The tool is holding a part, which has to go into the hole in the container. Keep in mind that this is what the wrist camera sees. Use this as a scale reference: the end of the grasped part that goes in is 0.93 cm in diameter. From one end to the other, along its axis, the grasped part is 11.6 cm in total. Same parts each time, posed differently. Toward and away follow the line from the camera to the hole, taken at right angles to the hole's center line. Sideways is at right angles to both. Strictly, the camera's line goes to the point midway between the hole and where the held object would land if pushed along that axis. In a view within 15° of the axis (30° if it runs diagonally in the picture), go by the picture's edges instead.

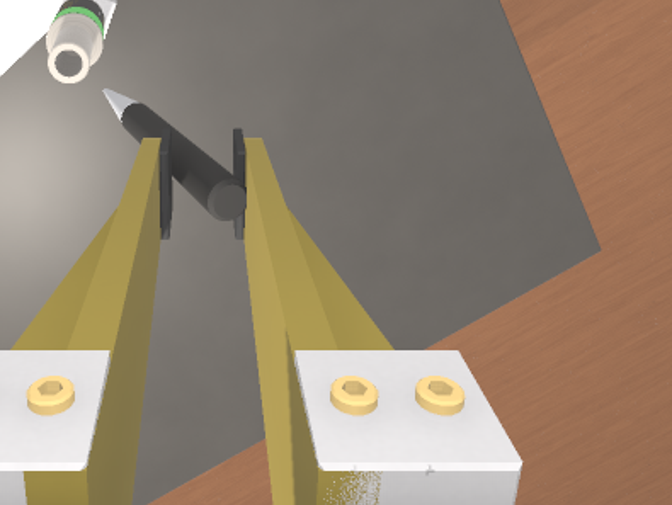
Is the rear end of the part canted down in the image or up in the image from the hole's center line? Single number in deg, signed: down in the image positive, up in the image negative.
-1

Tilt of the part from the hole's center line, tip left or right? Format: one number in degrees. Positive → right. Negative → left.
-14

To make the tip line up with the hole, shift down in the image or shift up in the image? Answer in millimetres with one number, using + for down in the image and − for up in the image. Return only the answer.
-9.6

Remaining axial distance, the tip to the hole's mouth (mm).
Unclear when looking along the axis: about 0 to 10 mm. A side view would help.

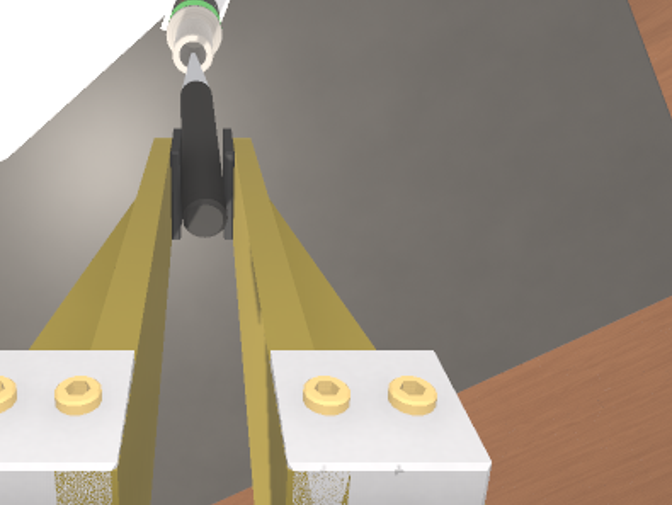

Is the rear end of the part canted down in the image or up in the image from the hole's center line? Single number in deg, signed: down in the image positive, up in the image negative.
+7

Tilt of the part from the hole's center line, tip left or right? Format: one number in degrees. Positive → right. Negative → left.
-2

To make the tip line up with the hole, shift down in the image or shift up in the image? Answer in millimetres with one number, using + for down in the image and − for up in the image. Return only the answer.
+0.1

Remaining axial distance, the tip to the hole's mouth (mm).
Unclear when looking along the axis: about 0 to 8 mm. A side view would help.

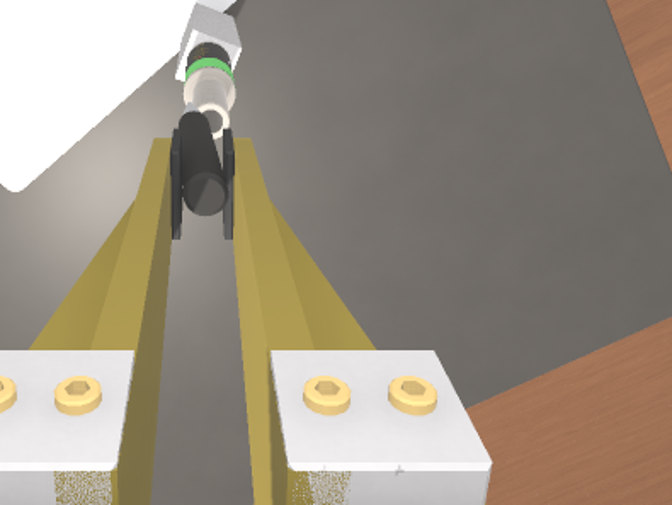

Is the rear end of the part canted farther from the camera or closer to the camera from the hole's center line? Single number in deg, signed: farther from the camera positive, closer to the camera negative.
-5

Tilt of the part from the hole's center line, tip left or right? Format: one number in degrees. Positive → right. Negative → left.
-3

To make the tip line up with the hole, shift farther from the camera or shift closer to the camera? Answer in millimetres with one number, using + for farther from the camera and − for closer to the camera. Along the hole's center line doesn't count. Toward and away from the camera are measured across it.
+9.4
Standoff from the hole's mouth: 9.6 mm

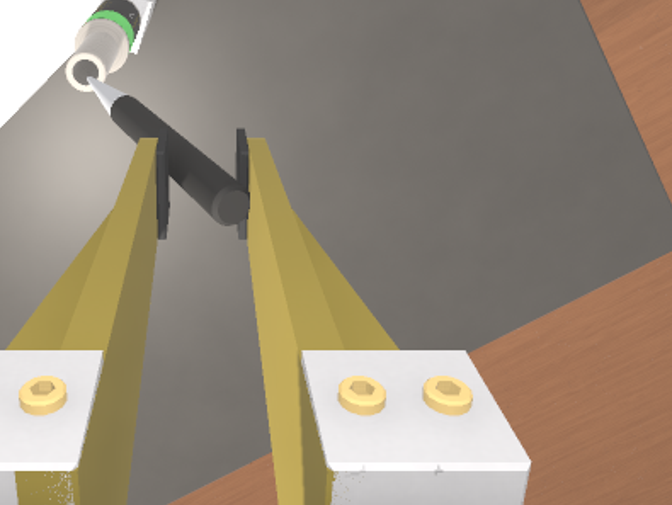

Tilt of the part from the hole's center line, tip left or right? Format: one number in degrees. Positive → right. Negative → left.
-20

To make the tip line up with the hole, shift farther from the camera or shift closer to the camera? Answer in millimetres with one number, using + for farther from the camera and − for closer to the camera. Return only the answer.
+1.5
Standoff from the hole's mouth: 9.1 mm

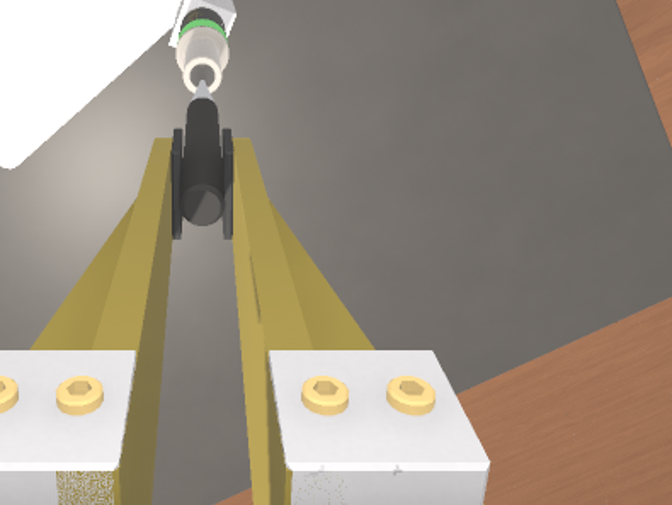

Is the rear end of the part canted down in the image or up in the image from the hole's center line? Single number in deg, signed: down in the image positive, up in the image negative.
0

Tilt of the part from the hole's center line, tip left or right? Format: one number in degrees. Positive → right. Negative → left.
0

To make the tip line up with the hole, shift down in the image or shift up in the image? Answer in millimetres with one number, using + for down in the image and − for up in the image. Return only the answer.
0.0

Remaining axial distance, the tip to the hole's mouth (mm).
Unclear when looking along the axis: about 0 to 18 mm. A side view would help.

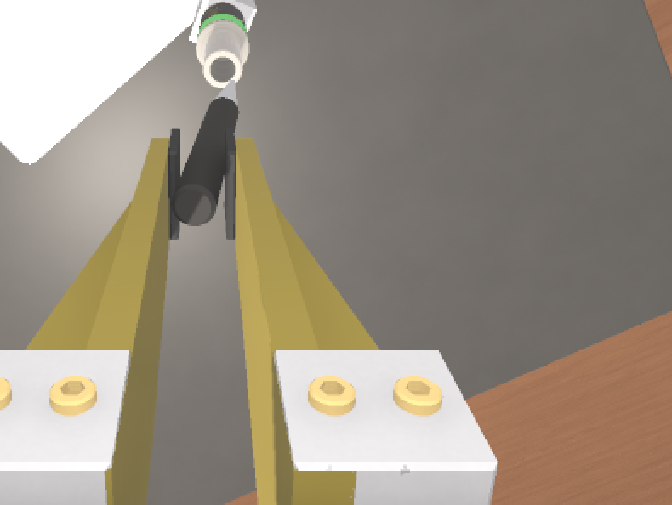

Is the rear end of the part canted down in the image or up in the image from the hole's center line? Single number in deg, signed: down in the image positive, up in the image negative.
0

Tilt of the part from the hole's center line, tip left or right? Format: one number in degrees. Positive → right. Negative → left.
+5

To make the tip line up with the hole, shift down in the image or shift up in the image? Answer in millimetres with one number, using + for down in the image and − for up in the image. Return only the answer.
-2.2

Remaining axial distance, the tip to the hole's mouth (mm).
Unclear when looking along the axis: about 0 to 19 mm. A side view would help.
